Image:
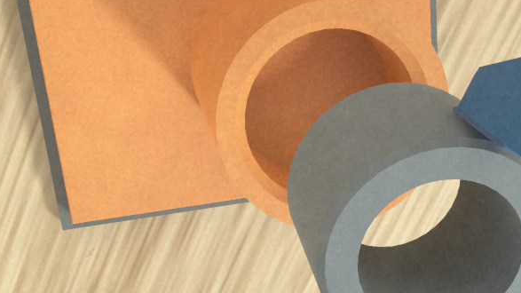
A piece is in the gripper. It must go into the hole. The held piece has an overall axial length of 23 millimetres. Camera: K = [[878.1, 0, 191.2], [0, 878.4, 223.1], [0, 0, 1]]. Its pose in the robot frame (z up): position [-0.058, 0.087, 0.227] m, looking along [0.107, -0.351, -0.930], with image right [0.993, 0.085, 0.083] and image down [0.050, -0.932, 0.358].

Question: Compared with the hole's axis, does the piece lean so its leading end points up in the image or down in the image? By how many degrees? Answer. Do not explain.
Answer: up, 4.5°
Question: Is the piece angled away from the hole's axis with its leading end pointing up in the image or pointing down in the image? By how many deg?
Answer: up, 4.5°
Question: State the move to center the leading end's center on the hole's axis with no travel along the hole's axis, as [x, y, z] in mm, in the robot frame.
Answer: [-1.1, 1.5, 0.0]
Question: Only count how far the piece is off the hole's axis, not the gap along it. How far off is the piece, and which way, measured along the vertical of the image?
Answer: 2 mm toward the bottom
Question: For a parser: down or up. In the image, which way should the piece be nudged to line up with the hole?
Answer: up
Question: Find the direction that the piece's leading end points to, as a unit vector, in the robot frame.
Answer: [0.01, 0.08, -1.00]
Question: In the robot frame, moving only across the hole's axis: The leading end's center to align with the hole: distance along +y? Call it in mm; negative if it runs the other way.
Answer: 1
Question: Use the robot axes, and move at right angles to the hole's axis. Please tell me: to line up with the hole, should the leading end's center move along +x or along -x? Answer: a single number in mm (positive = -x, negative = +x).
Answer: 1
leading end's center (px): [390, 183]
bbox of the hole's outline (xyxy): [246, 30, 419, 201]
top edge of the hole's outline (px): [338, 30]
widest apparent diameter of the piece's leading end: 214 px
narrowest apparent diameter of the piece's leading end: 184 px
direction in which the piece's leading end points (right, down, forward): [-0.06, -0.43, 0.90]
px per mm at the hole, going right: 5.5
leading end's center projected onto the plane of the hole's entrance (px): [338, 127]
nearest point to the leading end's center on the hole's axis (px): [384, 173]
